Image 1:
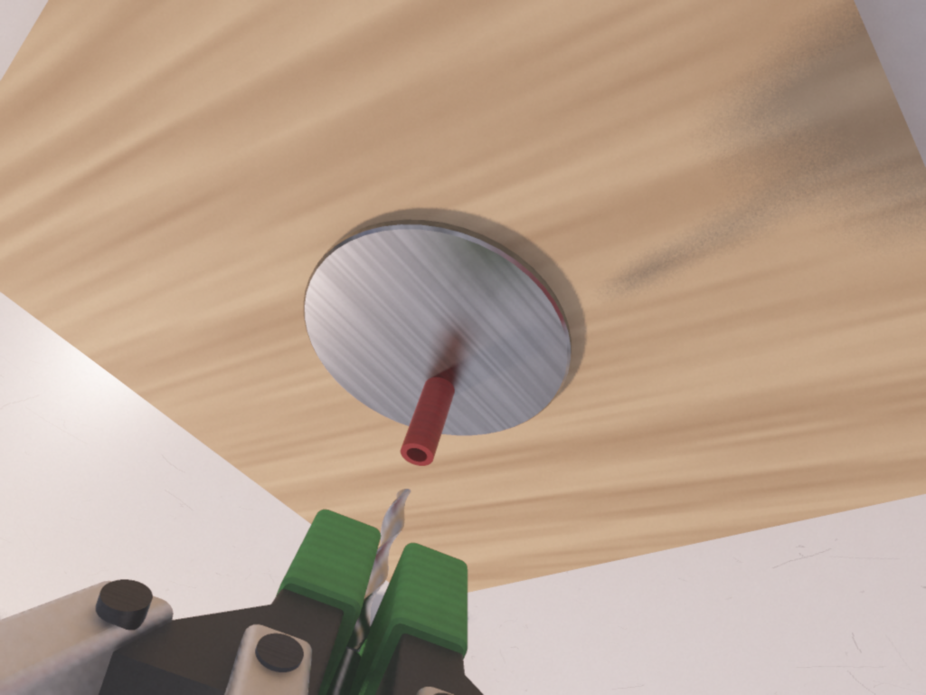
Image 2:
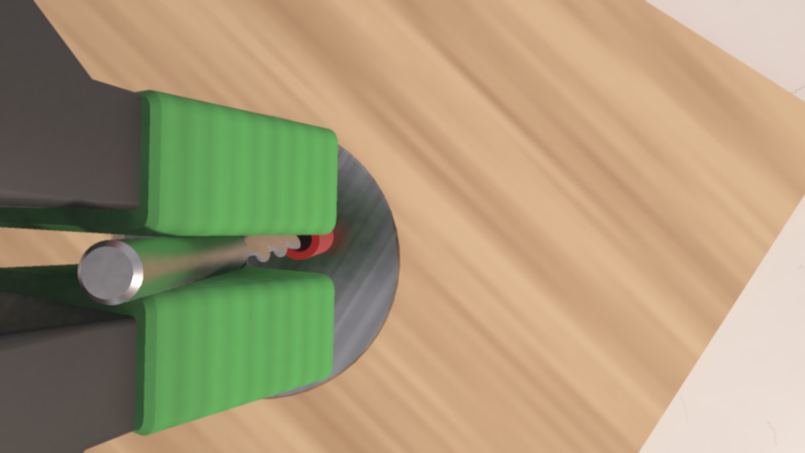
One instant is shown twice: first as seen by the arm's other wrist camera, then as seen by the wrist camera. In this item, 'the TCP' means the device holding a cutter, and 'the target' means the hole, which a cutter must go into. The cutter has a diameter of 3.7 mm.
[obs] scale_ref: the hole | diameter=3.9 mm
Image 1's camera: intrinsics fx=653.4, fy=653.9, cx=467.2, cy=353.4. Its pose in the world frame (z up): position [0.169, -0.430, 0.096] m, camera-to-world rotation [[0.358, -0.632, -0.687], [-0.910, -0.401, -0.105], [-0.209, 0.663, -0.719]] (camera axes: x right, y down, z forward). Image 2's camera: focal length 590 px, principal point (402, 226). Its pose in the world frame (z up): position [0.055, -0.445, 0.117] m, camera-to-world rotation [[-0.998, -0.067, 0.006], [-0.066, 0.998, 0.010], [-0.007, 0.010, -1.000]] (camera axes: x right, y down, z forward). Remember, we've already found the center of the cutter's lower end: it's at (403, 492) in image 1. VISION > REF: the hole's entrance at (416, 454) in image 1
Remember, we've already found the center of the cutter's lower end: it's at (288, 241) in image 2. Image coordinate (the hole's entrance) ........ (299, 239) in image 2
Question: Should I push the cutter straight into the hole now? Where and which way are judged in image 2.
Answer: Yes. It's lined up and straight, so guide it straight in.
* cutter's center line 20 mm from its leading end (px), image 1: (366, 600)
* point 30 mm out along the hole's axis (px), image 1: (363, 610)
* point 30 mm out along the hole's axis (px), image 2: (247, 248)
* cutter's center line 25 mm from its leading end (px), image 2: (237, 250)
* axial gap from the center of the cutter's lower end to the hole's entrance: 8.5 mm
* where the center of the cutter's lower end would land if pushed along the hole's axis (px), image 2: (299, 239)
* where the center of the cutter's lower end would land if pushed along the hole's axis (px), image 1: (416, 454)
